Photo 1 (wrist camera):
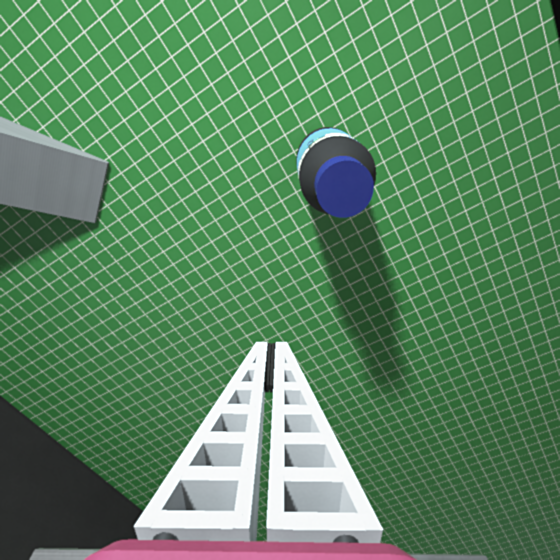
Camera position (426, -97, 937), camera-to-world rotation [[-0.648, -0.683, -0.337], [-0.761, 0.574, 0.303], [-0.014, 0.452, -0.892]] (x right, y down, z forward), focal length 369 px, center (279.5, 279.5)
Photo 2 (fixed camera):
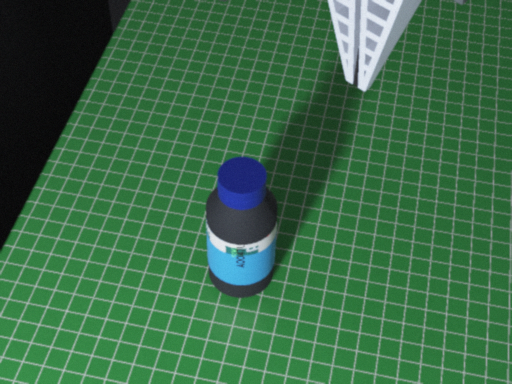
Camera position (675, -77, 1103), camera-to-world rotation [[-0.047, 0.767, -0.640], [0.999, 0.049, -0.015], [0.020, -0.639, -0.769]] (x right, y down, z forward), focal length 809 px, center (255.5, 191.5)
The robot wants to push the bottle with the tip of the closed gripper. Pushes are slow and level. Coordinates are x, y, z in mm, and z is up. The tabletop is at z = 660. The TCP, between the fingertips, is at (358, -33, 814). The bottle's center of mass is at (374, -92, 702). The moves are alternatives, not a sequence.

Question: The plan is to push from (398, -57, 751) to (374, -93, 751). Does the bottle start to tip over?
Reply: Yes

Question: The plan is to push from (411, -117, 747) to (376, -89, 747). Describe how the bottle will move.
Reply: It starts to tip over.
